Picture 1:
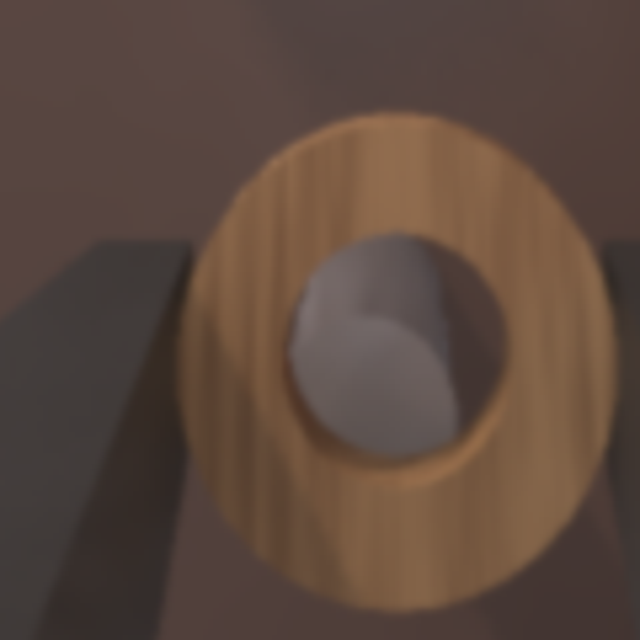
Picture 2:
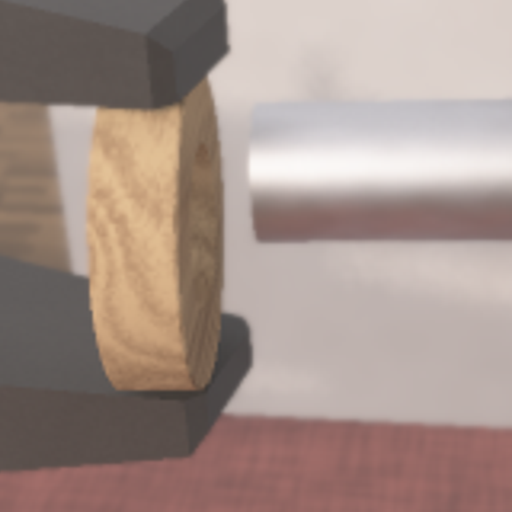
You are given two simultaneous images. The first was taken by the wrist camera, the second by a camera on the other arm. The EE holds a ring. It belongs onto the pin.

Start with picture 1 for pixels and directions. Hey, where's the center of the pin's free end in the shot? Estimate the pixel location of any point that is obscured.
(365, 416)
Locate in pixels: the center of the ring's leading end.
(397, 333)
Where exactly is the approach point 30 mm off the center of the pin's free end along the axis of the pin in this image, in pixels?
(356, 538)
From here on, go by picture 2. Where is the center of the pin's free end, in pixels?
(257, 172)
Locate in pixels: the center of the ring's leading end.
(203, 227)
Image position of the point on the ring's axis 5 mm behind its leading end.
(156, 228)
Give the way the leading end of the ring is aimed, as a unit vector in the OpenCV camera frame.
[1.00, -0.01, -0.06]
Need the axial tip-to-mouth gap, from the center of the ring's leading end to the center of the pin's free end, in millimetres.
5
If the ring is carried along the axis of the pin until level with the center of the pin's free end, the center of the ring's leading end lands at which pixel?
(252, 227)
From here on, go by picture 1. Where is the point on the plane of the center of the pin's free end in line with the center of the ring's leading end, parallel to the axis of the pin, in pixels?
(397, 320)
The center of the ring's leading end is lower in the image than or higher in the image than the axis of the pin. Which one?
higher
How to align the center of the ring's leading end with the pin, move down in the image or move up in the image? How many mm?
7 mm down
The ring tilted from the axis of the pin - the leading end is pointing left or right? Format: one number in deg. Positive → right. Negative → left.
0
